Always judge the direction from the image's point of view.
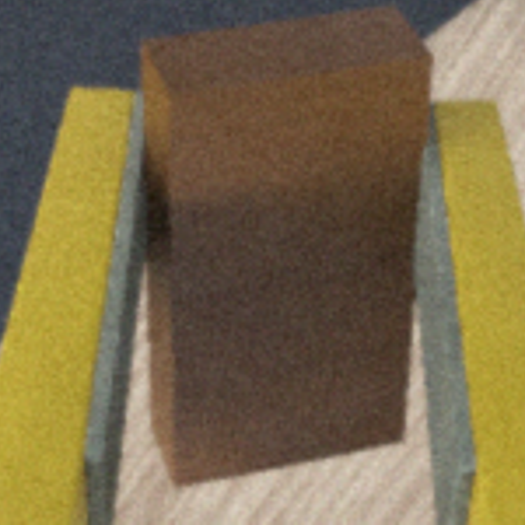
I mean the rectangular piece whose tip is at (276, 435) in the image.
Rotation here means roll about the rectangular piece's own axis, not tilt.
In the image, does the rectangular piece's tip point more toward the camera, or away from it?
Away
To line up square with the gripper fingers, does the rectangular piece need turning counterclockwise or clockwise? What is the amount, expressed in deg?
18.2° clockwise
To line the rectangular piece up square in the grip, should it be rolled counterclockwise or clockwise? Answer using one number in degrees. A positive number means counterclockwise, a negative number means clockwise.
-18.2
